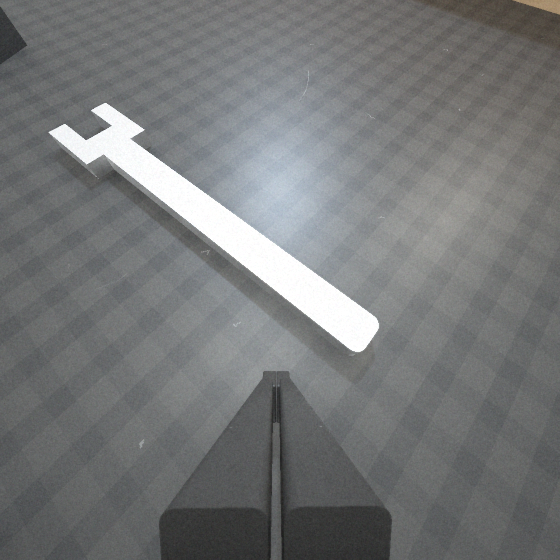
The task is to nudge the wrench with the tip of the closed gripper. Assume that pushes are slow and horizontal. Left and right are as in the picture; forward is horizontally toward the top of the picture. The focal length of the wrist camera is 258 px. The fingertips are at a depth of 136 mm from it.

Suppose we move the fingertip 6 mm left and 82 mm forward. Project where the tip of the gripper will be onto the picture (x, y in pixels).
(268, 253)

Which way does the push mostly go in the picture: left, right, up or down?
up

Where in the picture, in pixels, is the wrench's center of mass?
(183, 201)

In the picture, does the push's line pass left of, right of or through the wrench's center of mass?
Right of it

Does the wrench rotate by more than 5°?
Yes.
